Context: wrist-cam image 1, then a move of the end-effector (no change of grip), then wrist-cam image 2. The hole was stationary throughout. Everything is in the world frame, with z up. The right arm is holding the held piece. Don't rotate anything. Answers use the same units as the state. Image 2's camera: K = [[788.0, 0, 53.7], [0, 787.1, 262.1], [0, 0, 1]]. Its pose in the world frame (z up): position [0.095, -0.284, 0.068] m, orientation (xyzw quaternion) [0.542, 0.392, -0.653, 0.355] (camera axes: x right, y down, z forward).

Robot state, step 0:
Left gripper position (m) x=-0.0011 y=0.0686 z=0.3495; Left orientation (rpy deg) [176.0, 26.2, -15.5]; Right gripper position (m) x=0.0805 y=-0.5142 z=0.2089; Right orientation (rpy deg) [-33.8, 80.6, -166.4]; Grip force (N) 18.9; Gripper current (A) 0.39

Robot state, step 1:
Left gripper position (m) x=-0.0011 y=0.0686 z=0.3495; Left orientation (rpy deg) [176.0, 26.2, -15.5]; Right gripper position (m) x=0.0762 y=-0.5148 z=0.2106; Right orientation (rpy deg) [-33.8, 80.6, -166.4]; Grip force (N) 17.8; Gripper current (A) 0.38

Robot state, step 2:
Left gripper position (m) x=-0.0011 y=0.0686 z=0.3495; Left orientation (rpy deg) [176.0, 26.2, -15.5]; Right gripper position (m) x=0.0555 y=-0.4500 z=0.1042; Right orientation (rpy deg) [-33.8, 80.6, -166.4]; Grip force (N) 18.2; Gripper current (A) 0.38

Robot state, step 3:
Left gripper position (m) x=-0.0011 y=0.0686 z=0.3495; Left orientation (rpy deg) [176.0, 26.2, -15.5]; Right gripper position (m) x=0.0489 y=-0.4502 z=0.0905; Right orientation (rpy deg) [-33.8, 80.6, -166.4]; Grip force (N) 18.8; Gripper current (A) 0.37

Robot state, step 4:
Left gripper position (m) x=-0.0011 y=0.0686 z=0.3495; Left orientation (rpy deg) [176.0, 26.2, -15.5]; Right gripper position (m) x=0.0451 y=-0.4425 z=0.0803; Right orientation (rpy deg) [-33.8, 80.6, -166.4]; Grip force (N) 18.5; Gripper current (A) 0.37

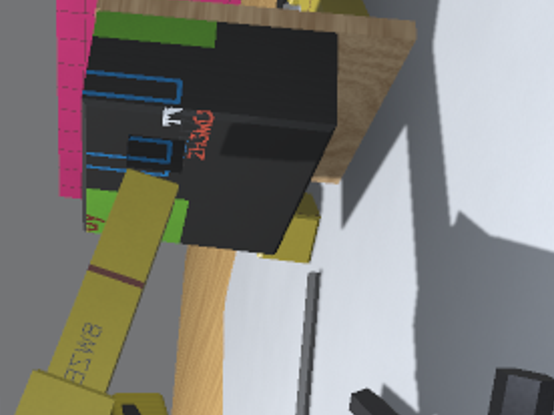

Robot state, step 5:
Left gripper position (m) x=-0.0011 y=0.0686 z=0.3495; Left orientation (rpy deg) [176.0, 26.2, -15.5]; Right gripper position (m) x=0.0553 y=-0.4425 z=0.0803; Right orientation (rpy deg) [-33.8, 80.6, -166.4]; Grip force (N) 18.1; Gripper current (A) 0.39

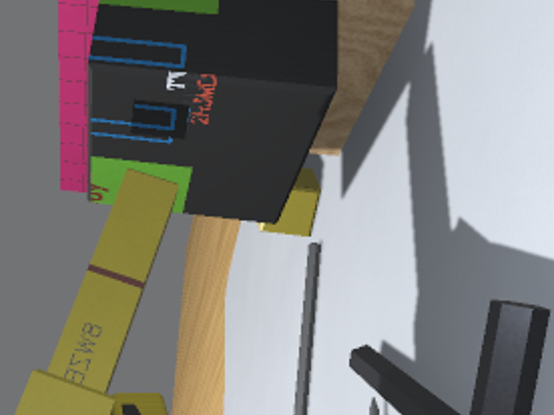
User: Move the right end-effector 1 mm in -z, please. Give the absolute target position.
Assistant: x=0.0553 y=-0.4425 z=0.0793
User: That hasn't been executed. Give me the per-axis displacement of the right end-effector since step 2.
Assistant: x=-0.0002 y=0.0075 z=-0.0239
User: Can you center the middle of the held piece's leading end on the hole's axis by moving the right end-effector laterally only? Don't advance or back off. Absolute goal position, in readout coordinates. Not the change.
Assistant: x=0.0553 y=-0.4455 z=0.0802
